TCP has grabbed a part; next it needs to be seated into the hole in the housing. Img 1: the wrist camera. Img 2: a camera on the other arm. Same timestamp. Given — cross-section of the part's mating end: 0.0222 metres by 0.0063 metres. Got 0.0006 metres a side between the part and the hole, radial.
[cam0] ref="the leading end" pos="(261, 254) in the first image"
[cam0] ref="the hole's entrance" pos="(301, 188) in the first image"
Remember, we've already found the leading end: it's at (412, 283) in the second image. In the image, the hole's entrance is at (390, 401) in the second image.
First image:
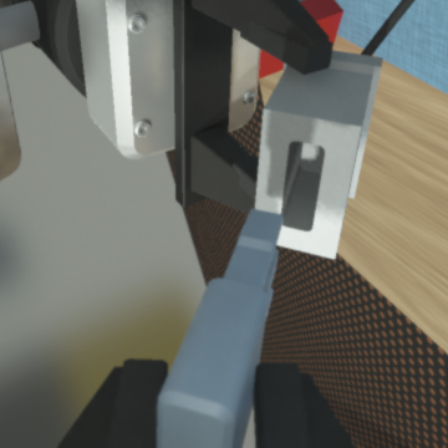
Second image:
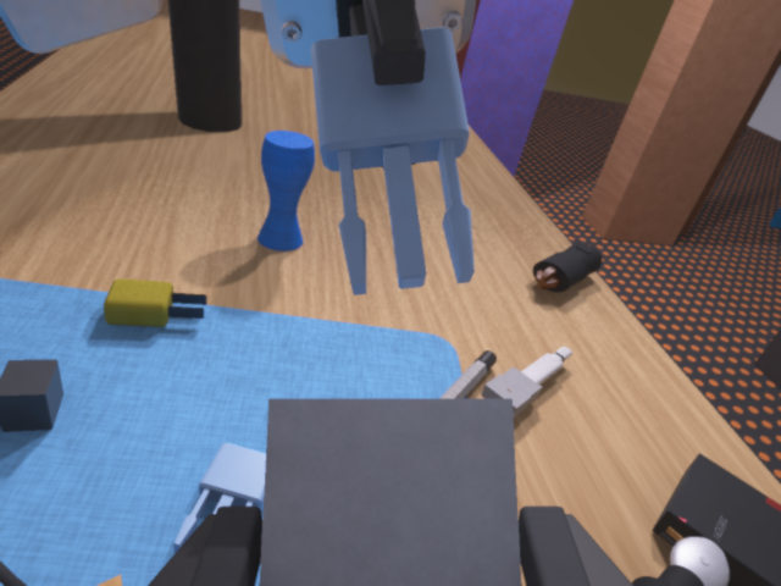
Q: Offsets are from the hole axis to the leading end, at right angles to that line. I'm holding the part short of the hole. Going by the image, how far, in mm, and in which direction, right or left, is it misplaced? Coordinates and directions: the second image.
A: 3.7 mm, right

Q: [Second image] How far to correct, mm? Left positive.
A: 3.7 mm

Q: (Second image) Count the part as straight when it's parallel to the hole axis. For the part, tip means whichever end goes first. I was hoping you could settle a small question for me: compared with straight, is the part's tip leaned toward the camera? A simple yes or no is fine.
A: Yes

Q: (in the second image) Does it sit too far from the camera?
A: No.

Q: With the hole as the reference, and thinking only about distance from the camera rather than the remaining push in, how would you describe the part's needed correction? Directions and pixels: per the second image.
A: Further from the camera

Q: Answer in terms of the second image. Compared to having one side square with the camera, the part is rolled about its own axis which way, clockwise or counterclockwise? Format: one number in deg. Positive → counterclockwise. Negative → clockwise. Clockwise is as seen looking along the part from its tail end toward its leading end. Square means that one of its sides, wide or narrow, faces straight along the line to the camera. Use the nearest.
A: 4

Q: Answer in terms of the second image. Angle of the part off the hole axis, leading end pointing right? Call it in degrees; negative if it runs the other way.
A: 7
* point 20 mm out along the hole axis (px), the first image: (280, 248)
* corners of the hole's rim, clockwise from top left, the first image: (289, 139), (326, 146), (312, 233), (279, 225)
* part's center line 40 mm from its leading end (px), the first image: (204, 429)
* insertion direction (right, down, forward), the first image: [0.32, -0.51, 0.80]
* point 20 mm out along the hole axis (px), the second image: (390, 282)
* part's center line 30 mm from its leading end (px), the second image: (391, 125)
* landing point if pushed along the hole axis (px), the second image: (413, 400)
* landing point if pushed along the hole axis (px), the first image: (283, 198)
